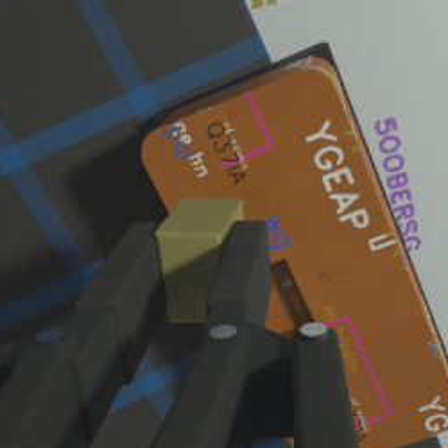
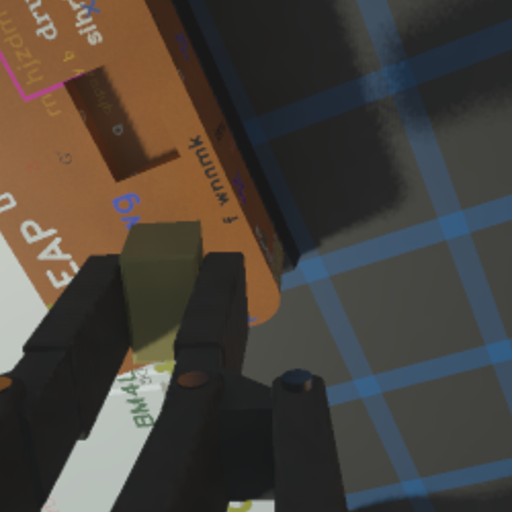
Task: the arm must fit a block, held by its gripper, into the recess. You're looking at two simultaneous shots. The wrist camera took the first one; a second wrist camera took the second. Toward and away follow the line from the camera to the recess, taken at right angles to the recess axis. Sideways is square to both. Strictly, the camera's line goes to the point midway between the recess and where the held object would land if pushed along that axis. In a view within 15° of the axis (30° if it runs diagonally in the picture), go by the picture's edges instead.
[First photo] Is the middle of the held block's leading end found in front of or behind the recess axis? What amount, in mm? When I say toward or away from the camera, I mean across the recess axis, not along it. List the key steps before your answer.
The first photo: leading end at (218, 239), recess at (275, 303)
The second photo: leading end at (171, 270), recess at (123, 120)
Let g be the gap along the axis, d the offset away from the first photo's camera, and s the offset to the right in the first photo
s ≈ -20.7 mm
In the first photo it looks -14.2 mm out along the axis: 0.44 g + 0.89 d + 0.1 s = -14.2
In the second photo it looks 17.2 mm out along the axis: 0.3 g - 0.83 d + 0.47 s = 17.2
Solving: g = 22.0 mm, d = -24.5 mm
Final answer: In front, 24.5 mm
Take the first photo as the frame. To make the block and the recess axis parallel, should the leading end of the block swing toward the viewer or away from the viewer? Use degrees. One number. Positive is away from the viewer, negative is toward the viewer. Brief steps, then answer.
Leading end at (218, 239)
20 mm back along its center line: (198, 271)
If it were straight, that would be at (205, 268)
The difference has a component of 5.2 px away from the viewer
At about 3.79 px/mm, that's 5.2 / 3.79 = 1.4 mm
Its back end leans asin(1.4 / 20) = 4° that way, so its leading end points toward the viewer
Final answer: 4
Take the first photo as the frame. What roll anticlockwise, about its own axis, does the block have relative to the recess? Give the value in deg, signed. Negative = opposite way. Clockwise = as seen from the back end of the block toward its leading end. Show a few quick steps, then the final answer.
Across its leading end, its midline runs from (193, 238) to (243, 239)
Matched to the recess, that would run from (195, 247) to (241, 231)
So it's rolled about 20° clockwise
Final answer: -20
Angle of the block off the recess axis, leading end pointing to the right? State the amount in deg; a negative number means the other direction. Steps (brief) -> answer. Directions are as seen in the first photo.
Leading end at (218, 239)
20 mm back along its center line: (198, 271)
If it were straight, that would be at (205, 268)
The difference has a component of 6.4 px to the left
At about 4.26 px/mm, that's 6.4 / 4.26 = 1.5 mm
Its back end leans asin(1.5 / 20) = 4° that way, so its leading end points to the right
Final answer: 4
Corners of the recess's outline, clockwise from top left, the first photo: (232, 278), (285, 258), (318, 328), (267, 347)
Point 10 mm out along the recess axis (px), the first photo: (273, 318)
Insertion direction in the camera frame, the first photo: [-0.03, -0.41, 0.91]
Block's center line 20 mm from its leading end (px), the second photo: (166, 302)
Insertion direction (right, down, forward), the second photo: [-0.05, -0.44, 0.90]
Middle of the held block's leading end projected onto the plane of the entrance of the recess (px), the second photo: (185, 237)
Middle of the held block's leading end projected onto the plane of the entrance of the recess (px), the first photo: (229, 213)
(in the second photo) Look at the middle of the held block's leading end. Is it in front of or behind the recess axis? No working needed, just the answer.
Behind
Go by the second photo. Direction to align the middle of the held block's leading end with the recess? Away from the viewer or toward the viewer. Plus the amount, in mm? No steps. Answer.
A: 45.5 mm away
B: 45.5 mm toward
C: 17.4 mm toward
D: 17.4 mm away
C
